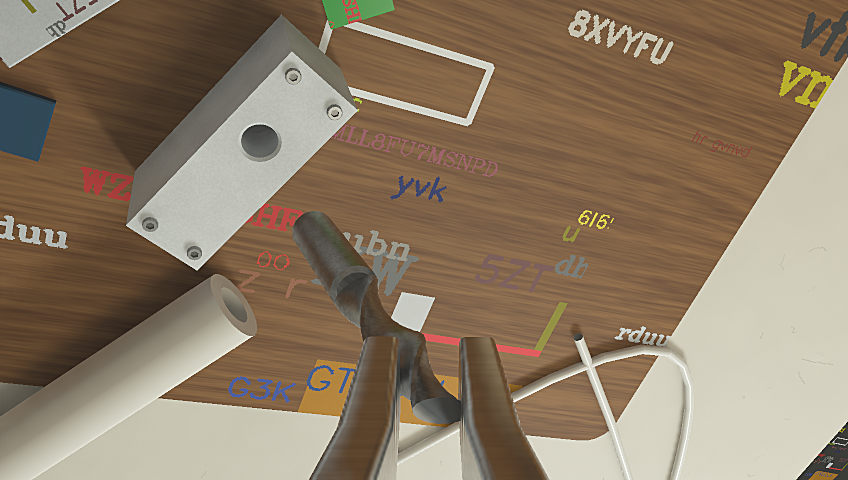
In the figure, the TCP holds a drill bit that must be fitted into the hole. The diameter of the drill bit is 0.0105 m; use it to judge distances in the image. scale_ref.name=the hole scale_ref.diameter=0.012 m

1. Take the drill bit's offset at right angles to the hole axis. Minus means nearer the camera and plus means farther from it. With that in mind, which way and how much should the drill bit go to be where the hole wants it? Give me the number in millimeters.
+6.3 mm

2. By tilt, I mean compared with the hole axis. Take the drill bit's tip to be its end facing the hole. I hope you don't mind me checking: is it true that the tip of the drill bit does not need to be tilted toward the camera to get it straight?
No

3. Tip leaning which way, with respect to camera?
Away from the camera.

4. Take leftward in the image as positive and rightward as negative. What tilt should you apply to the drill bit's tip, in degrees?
-9°

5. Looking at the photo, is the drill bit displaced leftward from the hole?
No

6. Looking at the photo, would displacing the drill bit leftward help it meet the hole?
Yes
